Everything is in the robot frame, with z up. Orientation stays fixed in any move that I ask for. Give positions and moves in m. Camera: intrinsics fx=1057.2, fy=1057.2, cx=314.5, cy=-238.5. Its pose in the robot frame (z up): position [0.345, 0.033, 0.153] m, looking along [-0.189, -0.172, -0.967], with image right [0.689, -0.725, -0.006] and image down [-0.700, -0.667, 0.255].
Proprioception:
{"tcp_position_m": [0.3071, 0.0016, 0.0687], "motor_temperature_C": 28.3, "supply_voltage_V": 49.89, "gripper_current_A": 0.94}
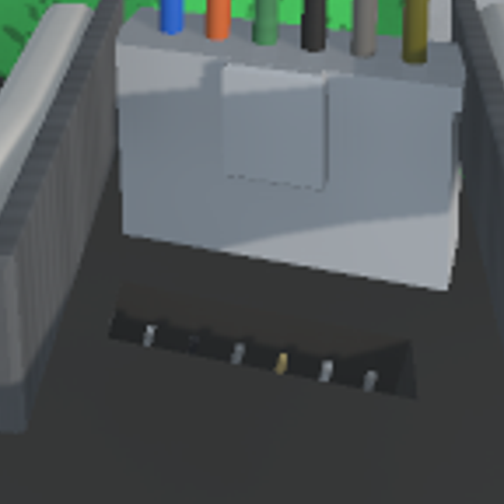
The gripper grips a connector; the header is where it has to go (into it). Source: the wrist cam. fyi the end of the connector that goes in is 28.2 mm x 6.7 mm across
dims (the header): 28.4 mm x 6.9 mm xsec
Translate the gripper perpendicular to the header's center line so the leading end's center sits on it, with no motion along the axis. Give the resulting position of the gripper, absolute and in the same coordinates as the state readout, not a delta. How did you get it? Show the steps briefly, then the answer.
Now at [0.3071, 0.0016, 0.0687]
Move by [0.0003, -0.0006, -0.0027]
x: 0.3071 + 0.0003 = 0.3074
y: 0.0016 - 0.0006 = 0.0010
z: 0.0687 - 0.0027 = 0.0660
=> [0.3074, 0.0010, 0.0660]
